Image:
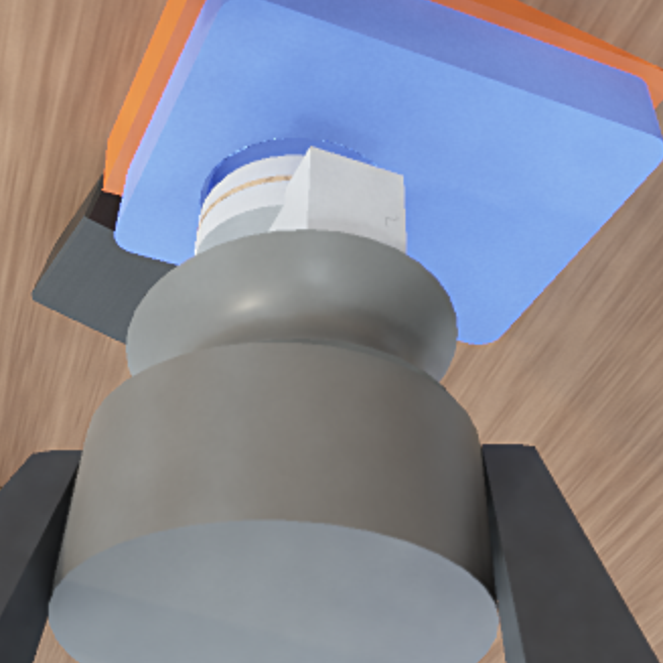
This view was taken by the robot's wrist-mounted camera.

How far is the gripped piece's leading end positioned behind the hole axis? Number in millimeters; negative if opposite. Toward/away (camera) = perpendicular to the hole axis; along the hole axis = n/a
-10.2
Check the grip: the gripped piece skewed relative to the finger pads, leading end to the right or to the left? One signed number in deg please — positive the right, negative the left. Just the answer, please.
0
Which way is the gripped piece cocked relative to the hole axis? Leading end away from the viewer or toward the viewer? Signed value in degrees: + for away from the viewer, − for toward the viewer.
1
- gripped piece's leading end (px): (298, 220)
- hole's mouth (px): (298, 207)
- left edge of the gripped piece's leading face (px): (205, 216)
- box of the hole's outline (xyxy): [206, 142, 391, 265]
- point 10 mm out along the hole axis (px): (296, 255)
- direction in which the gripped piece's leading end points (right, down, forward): [0.00, -0.64, 0.77]
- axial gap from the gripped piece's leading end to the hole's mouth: 11.6 mm
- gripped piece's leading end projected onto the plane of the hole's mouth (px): (301, 164)
